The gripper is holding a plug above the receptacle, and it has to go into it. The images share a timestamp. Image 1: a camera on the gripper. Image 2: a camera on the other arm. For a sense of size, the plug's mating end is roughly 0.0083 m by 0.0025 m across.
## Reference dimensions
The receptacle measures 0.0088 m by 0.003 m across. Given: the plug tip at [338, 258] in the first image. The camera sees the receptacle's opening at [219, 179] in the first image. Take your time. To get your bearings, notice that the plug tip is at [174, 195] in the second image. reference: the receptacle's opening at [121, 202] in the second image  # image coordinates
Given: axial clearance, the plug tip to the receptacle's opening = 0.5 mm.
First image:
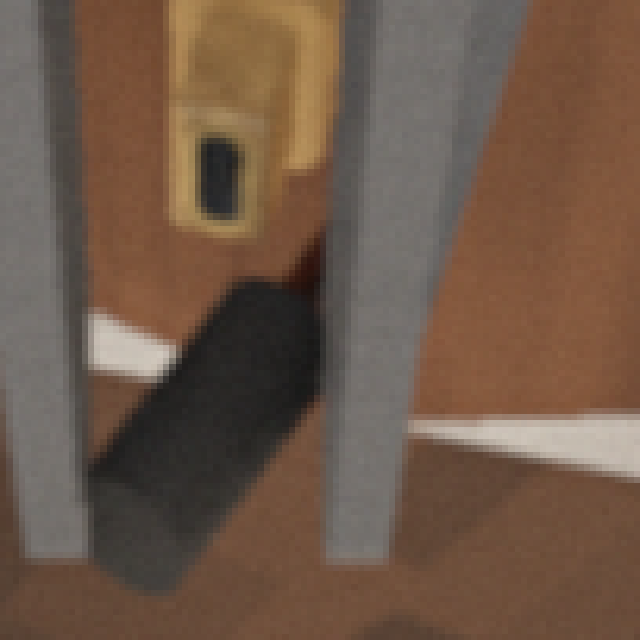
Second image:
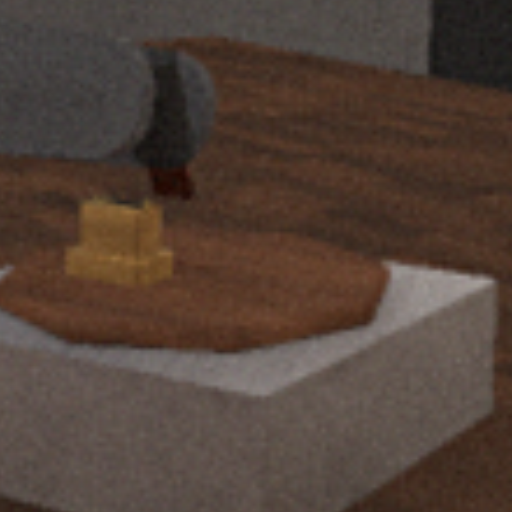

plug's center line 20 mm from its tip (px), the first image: [167, 482]
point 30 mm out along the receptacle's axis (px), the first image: [99, 587]
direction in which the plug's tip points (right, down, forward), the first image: [0.54, -0.76, 0.37]
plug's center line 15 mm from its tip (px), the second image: [156, 113]
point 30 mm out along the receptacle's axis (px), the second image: [124, 19]
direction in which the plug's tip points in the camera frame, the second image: [0.16, 0.94, 0.30]
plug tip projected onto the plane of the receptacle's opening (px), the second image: [174, 197]
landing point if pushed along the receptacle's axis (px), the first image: [339, 252]
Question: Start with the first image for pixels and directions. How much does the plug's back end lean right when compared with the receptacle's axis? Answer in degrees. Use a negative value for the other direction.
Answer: -19
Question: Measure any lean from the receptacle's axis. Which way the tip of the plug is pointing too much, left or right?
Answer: It points too much to the right.
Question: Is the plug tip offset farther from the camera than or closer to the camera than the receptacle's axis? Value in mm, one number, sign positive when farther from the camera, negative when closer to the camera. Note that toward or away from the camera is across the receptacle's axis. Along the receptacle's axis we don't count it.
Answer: 3.8
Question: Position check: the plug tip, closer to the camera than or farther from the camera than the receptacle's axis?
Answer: farther
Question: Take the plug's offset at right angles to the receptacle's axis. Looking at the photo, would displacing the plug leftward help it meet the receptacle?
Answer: Yes
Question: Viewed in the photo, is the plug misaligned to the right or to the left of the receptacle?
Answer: Right
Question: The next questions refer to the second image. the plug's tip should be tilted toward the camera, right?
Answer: yes
